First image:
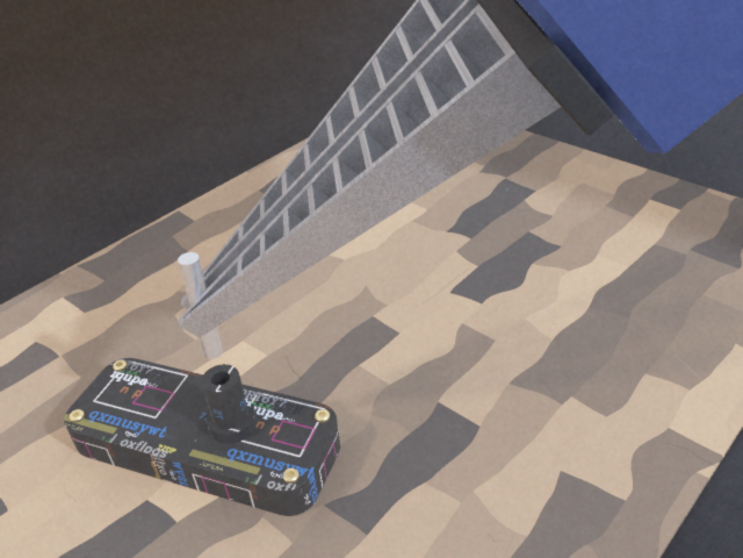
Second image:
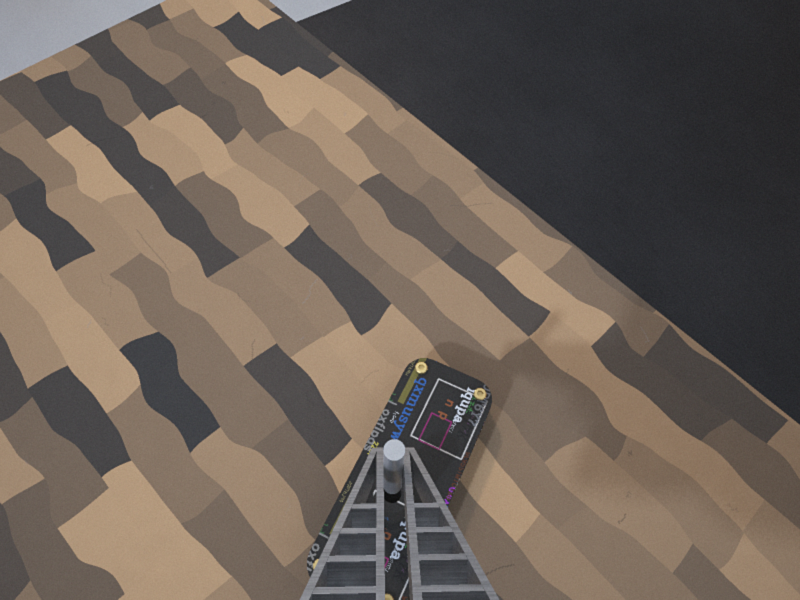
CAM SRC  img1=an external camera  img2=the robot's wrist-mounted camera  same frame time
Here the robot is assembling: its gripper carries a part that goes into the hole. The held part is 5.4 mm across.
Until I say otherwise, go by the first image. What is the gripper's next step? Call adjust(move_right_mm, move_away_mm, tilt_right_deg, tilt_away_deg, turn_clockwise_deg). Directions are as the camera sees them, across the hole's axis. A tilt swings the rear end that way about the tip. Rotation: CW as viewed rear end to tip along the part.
adjust(0.0, 0.0, 0, 0, 0)
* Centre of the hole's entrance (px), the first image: [220, 377]
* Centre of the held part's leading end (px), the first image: [213, 352]
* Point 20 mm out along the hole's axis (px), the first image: [207, 328]
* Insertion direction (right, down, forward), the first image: [0.06, 0.78, 0.62]
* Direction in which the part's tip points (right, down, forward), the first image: [0.06, 0.78, 0.62]
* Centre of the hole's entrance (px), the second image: [392, 493]
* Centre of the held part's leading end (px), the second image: [392, 484]
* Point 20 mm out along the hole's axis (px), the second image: [392, 476]
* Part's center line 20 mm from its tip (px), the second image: [393, 465]
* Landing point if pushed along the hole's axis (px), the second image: [392, 493]
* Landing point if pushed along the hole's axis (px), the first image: [220, 377]
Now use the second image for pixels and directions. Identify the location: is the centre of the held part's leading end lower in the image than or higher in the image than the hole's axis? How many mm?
0.1 mm lower
